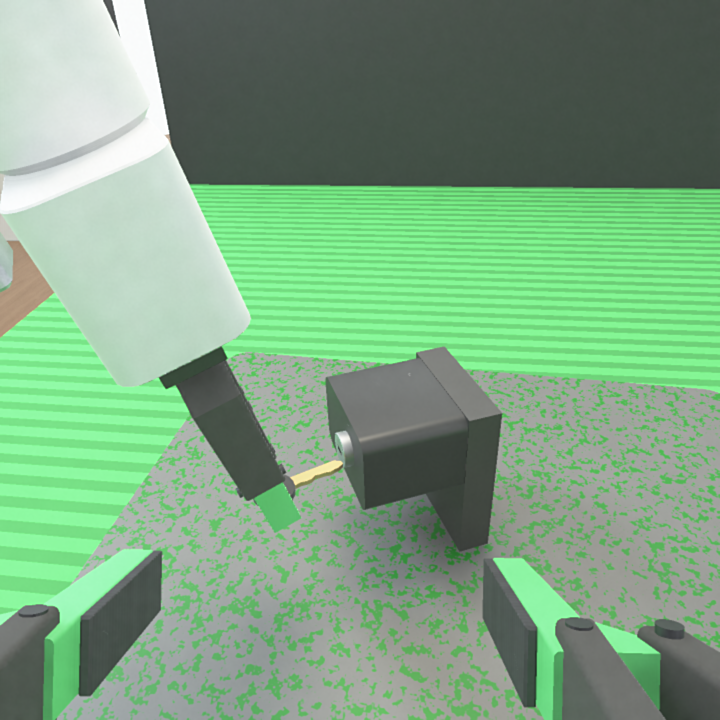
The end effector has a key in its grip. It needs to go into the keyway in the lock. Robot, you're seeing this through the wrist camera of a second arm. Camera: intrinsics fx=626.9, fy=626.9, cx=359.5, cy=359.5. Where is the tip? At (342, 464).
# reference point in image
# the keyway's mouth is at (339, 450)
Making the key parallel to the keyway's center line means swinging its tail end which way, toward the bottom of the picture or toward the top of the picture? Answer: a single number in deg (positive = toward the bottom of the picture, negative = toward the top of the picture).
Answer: -7

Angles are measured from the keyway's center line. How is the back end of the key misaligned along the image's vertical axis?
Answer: Tilted down

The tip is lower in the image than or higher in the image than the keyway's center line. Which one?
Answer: Lower

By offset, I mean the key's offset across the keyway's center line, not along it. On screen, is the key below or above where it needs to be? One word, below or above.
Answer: below

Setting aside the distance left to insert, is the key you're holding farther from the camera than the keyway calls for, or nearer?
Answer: Nearer

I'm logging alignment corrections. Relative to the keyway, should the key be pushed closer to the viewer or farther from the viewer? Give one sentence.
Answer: It should be pushed farther from the viewer.

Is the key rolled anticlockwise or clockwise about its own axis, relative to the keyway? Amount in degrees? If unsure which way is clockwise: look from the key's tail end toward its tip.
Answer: Can't tell exactly from this view: somewhere between 20 degrees clockwise and 16 degrees anticlockwise. I'd look again from closer, or from another side.

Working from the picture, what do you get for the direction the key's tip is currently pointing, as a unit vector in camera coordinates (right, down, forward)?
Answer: [0.88, -0.28, 0.38]

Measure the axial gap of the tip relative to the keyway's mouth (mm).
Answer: 2 mm
